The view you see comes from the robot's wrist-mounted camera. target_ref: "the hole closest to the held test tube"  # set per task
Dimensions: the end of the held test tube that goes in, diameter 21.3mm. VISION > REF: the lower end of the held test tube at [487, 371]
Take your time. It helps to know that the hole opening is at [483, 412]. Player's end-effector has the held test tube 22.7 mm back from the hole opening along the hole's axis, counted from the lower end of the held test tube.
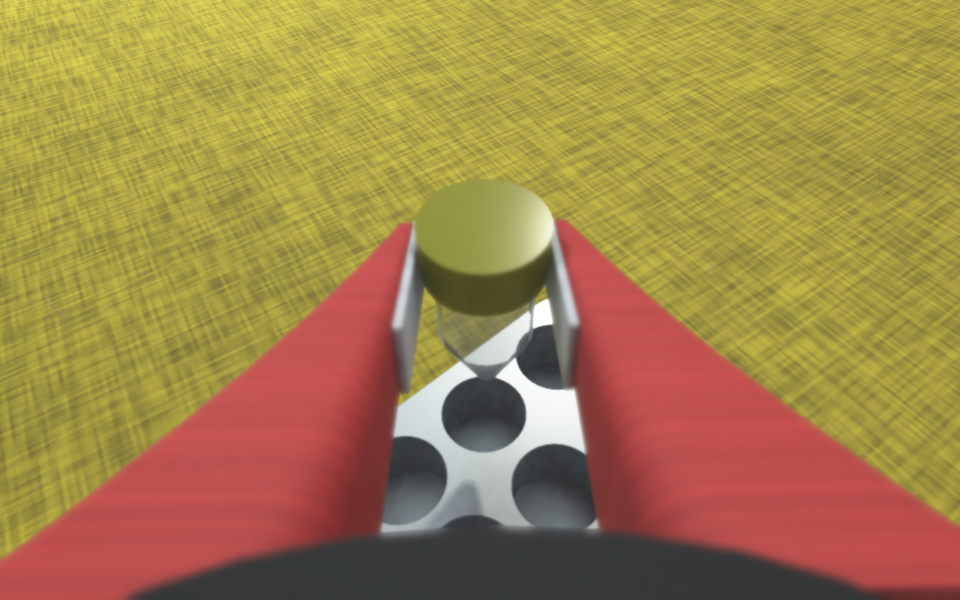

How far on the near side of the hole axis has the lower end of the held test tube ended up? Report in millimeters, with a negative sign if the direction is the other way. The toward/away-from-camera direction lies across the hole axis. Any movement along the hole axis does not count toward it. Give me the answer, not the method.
0.9
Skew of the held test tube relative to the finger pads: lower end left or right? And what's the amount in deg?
0 deg
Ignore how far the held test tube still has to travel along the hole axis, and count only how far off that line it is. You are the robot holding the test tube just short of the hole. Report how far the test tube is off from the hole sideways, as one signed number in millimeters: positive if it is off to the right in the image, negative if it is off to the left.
+1.1 mm
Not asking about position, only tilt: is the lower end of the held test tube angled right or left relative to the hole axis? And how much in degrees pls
0 deg
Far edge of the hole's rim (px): [483, 376]
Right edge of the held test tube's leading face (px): [497, 371]
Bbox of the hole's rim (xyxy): [441, 376, 526, 452]
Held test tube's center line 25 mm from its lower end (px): [485, 309]
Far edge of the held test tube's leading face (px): [486, 362]
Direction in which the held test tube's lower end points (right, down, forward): [0.02, 0.64, 0.77]
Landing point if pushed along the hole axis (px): [487, 415]
